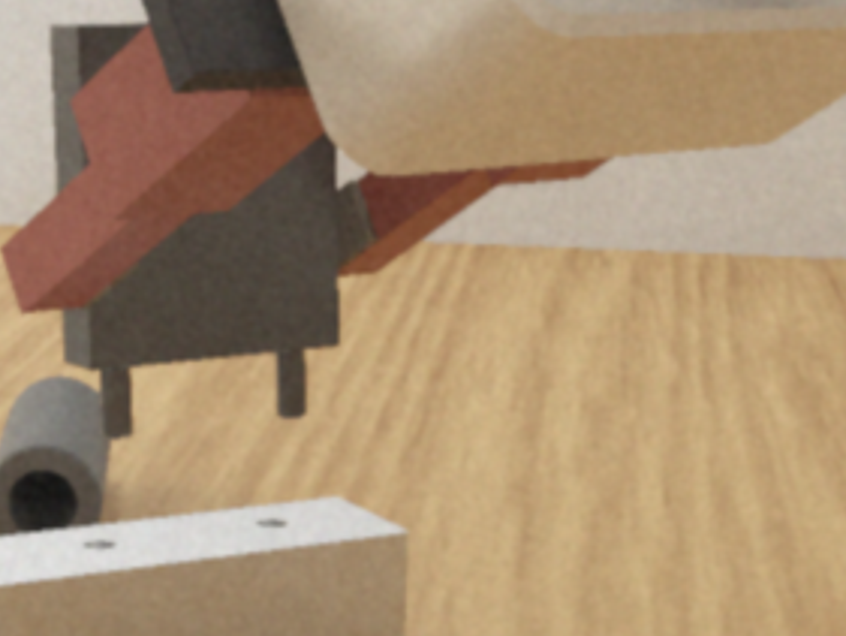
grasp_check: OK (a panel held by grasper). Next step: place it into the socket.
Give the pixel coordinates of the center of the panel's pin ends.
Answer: (206,426)
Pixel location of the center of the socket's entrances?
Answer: (187,533)
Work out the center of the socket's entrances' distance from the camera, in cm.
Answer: 44.8 cm
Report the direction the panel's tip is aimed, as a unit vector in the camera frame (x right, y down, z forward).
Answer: [0.01, 0.97, 0.23]
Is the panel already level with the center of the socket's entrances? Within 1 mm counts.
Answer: no
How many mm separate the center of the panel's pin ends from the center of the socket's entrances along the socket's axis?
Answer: 21.2 mm
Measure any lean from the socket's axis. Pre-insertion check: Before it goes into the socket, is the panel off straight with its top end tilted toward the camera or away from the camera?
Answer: Its top end is tilted 3° away from the camera.
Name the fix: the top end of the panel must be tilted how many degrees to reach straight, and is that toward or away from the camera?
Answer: 3 degrees toward the camera
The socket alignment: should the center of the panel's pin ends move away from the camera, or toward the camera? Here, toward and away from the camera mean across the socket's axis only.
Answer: away
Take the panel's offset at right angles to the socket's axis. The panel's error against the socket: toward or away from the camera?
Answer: Toward
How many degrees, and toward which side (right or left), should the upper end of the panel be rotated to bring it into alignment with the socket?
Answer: 2° to the right
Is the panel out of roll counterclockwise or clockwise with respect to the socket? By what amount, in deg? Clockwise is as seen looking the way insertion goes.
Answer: 1° counterclockwise
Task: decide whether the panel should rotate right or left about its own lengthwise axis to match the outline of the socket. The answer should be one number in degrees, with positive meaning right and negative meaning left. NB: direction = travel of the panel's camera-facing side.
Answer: -1
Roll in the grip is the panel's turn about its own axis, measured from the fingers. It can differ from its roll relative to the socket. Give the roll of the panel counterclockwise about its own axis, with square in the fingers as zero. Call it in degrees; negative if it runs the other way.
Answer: -10
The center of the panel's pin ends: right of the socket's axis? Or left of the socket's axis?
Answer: right
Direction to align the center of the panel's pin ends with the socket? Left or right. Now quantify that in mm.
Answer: 3.3 mm left
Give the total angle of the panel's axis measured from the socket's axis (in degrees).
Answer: 3
